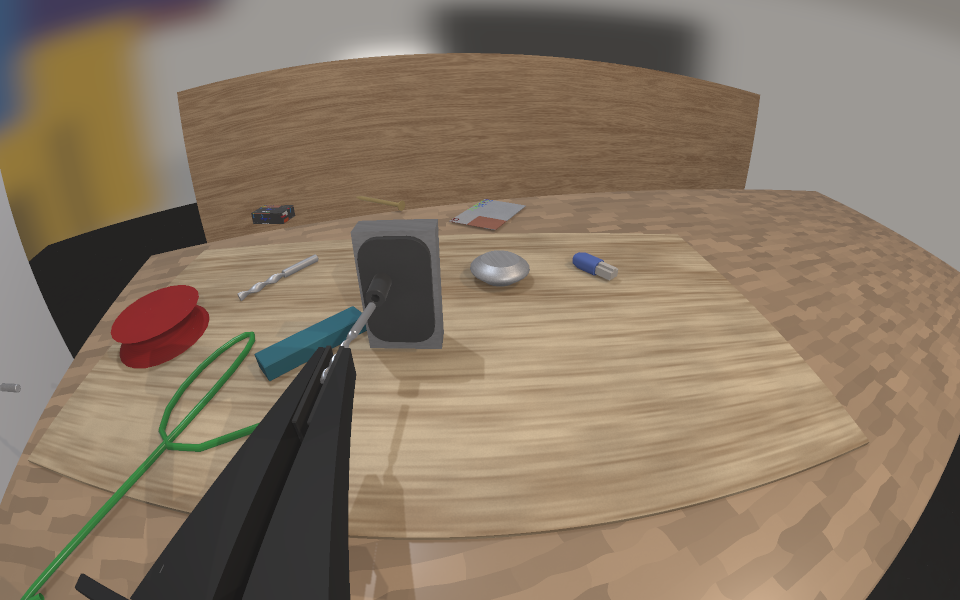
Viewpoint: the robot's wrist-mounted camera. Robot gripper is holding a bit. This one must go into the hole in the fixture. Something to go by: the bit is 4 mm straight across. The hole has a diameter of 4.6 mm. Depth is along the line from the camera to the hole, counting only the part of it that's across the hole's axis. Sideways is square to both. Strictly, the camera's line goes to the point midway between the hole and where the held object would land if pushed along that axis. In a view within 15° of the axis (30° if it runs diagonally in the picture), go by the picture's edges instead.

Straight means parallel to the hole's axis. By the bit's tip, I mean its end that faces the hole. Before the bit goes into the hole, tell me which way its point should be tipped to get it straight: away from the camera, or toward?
Toward

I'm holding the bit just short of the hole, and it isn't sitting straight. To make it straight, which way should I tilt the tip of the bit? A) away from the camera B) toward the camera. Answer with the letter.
B

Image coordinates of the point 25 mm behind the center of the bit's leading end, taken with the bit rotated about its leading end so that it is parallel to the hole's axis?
(360, 336)

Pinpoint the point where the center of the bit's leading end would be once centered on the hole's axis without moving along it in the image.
(372, 305)

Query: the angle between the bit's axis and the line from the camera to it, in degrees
33

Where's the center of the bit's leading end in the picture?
(372, 305)

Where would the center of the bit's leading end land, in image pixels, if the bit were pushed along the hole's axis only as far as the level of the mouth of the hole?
(375, 298)

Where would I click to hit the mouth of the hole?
(375, 298)

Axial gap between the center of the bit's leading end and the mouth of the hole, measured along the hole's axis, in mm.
6.7 mm

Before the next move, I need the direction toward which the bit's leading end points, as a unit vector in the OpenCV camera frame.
[0.08, -0.44, 0.89]

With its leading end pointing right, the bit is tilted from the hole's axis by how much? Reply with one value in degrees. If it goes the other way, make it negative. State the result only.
7

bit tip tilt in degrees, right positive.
7

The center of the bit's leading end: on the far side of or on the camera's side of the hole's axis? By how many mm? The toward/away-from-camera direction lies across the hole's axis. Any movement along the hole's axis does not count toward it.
0.1 mm to the camera's side

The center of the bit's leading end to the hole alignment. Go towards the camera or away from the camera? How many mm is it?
0.1 mm away

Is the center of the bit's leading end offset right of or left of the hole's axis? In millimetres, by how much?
0.0 mm

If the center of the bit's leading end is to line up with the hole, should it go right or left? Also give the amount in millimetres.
0.0 mm
